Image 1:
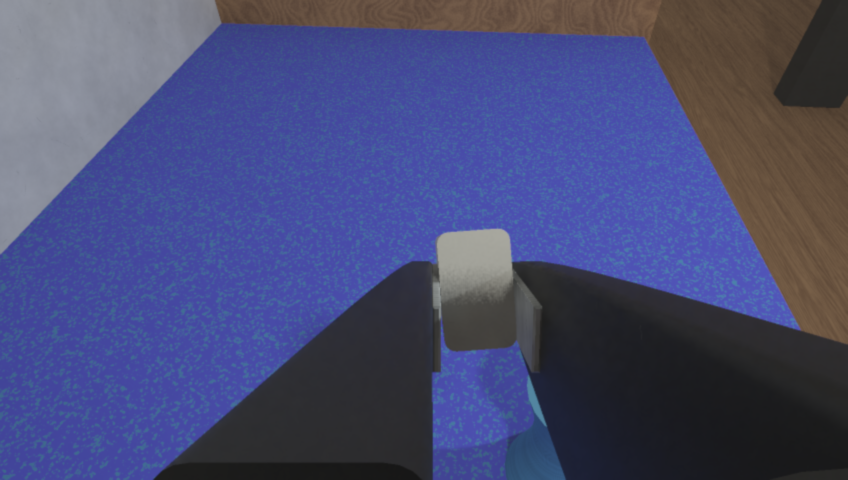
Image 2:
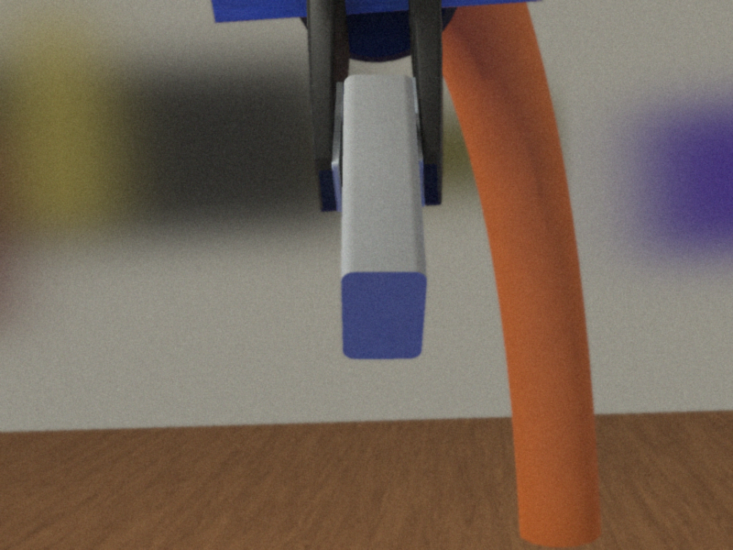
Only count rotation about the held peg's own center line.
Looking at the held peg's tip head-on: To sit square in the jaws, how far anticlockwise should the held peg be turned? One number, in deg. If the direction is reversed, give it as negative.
+4
